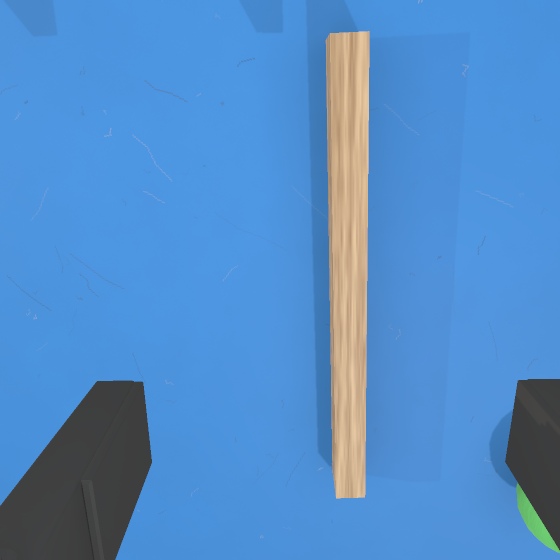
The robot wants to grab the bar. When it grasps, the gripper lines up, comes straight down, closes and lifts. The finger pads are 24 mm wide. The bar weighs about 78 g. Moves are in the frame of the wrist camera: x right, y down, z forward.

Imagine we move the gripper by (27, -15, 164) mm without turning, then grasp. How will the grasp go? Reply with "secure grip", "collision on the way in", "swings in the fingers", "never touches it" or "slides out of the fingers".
secure grip
